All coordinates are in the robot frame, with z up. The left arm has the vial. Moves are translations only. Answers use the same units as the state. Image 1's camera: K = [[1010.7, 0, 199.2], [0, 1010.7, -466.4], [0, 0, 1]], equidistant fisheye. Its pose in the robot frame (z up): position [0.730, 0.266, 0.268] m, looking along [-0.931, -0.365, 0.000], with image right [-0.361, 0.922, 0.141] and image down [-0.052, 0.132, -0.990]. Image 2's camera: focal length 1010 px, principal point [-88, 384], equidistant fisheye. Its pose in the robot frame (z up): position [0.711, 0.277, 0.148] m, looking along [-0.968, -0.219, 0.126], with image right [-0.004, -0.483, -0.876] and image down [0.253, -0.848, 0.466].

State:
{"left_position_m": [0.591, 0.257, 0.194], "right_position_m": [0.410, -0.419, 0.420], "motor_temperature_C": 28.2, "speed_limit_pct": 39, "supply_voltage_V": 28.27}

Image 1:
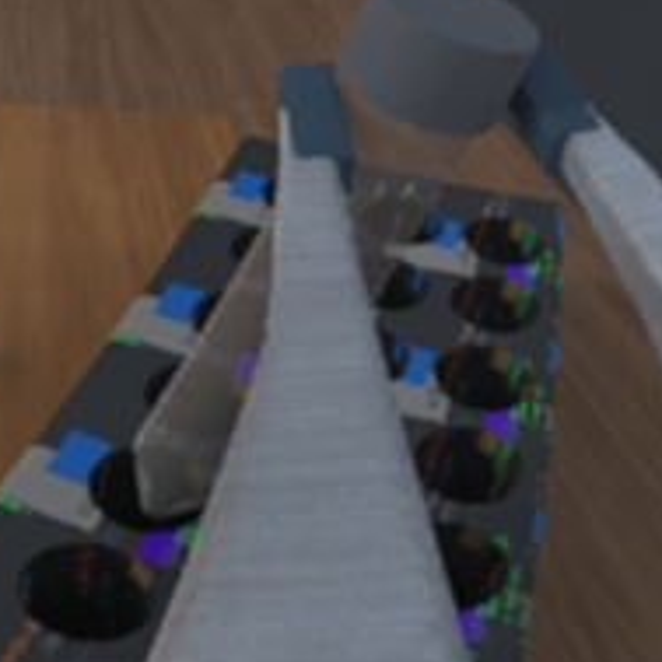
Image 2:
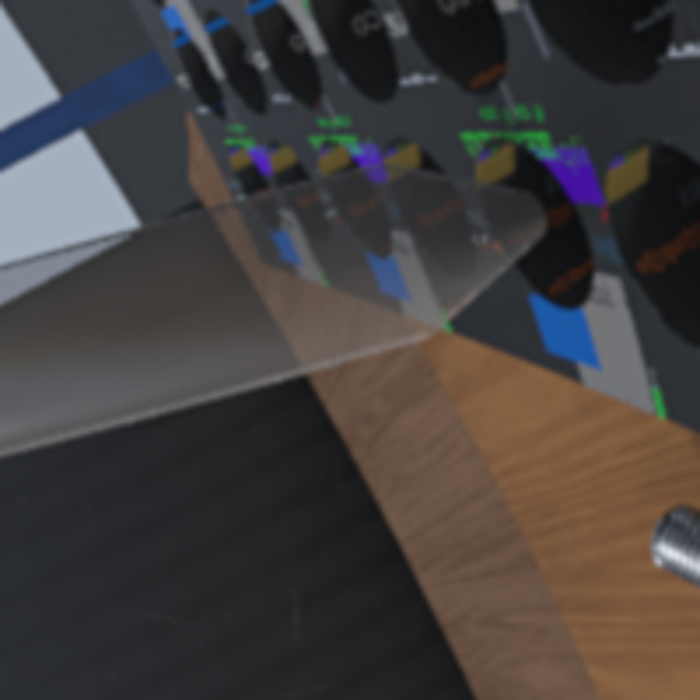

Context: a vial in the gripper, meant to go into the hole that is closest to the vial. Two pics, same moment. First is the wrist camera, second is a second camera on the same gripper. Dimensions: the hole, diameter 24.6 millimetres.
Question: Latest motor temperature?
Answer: 28.2 C

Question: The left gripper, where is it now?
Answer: [0.591, 0.257, 0.194]

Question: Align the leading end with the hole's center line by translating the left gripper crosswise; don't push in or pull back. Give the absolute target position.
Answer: [0.585, 0.254, 0.194]
